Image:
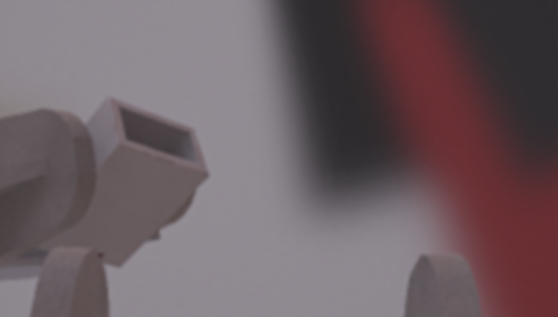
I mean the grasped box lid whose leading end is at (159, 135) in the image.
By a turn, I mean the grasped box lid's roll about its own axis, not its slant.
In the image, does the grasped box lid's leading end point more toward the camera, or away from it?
Toward
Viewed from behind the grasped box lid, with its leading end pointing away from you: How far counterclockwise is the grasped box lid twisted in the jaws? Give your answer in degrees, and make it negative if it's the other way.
+18
